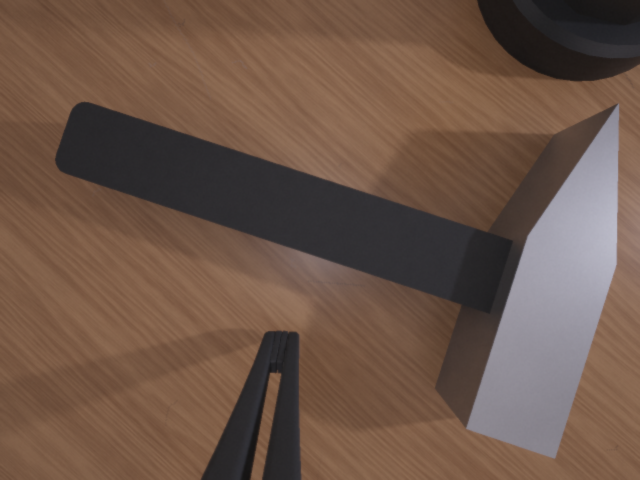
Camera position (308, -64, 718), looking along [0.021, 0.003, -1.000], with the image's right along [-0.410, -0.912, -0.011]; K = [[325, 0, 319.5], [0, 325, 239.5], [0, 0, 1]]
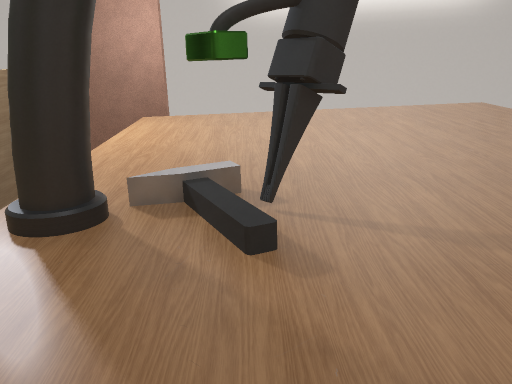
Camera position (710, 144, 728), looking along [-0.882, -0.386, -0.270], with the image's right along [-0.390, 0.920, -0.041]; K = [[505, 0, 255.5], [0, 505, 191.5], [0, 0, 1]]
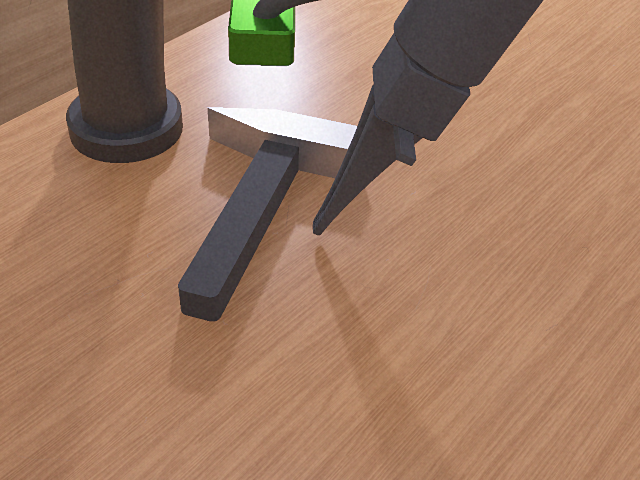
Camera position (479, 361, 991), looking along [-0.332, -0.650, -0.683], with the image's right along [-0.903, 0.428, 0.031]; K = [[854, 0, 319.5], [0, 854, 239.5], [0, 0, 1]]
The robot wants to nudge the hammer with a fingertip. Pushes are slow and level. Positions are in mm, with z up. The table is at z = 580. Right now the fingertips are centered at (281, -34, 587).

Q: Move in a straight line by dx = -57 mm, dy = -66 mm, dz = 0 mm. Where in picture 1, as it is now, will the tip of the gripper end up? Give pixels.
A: (493, 399)

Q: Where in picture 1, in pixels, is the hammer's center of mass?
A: (504, 290)

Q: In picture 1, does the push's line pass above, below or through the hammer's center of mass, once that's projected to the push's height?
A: Below it

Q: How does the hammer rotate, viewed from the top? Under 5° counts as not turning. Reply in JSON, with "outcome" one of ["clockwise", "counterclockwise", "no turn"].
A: {"outcome": "counterclockwise"}

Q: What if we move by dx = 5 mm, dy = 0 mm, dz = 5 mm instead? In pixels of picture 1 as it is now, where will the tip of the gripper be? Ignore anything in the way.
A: (275, 328)
